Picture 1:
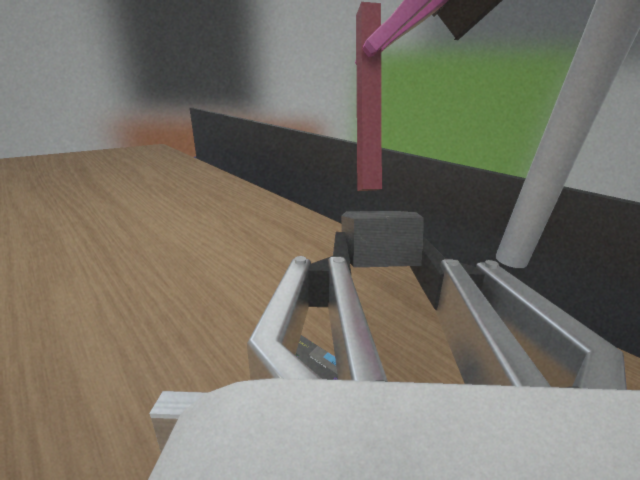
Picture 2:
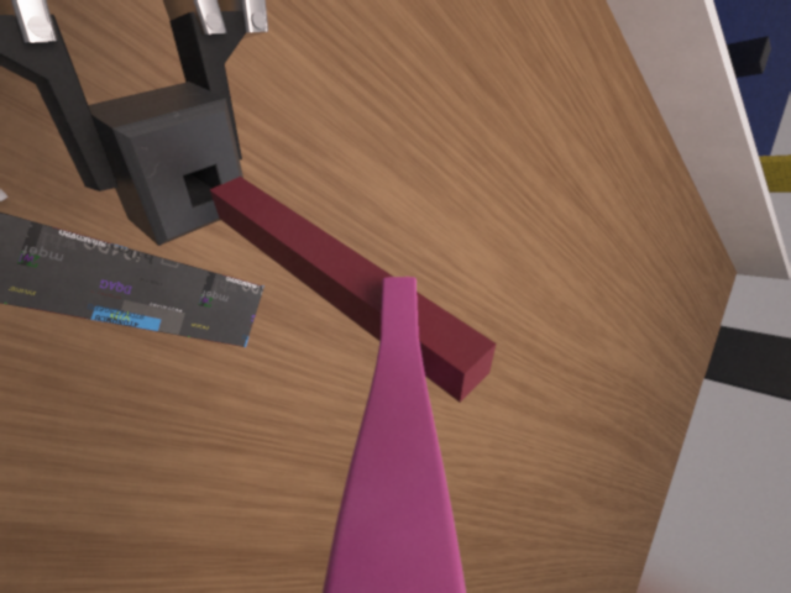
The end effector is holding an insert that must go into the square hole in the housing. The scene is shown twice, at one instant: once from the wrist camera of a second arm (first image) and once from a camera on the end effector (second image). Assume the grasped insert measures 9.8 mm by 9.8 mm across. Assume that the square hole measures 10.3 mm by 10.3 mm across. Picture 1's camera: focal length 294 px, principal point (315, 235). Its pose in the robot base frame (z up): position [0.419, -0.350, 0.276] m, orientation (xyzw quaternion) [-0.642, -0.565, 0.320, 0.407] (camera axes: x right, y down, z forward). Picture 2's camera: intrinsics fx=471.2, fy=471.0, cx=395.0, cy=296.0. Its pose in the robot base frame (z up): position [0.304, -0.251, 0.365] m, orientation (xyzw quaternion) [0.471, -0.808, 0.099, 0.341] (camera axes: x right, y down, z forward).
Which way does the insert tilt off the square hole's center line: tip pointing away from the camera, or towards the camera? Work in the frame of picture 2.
towards
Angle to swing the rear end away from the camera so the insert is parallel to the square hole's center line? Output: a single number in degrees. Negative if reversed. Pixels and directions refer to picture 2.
-2
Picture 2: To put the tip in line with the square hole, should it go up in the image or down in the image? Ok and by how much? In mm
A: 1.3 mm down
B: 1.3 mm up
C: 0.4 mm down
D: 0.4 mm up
A
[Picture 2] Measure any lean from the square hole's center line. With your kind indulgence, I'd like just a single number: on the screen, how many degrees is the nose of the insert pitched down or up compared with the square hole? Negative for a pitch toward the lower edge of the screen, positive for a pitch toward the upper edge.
+2°
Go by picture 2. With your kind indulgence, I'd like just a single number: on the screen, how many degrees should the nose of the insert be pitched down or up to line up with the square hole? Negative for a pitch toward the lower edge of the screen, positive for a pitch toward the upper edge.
-2°
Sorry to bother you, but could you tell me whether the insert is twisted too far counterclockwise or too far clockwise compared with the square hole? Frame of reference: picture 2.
Counterclockwise
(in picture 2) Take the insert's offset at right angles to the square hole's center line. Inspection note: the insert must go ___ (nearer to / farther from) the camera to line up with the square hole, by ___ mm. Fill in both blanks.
Nearer to, 1.2 mm
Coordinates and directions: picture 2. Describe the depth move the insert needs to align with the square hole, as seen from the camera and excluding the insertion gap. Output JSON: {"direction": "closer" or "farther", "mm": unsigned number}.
{"direction": "closer", "mm": 1.2}
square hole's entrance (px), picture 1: (372, 211)
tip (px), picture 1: (369, 189)
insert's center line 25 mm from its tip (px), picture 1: (368, 140)
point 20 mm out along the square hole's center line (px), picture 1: (372, 172)
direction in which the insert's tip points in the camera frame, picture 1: [0.02, 1.00, 0.06]
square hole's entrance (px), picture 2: (204, 186)
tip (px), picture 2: (229, 197)
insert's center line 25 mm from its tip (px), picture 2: (282, 234)
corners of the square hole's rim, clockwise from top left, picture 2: (183, 176), (216, 164), (224, 195), (193, 208)
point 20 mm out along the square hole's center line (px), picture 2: (241, 210)
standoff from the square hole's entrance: 11.2 mm
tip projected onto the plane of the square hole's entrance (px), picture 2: (210, 184)
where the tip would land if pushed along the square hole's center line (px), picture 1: (369, 211)
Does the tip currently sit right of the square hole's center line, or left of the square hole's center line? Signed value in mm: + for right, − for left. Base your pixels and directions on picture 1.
-1.7
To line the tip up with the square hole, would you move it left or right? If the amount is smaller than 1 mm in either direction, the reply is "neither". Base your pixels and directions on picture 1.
right
